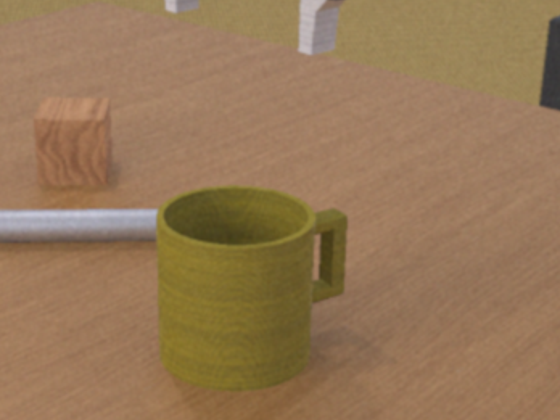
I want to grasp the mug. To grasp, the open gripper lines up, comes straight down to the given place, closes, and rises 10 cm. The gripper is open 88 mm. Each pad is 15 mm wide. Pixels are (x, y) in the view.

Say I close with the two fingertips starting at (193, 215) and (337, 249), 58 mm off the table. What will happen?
It's held firmly, and lifts cleanly.
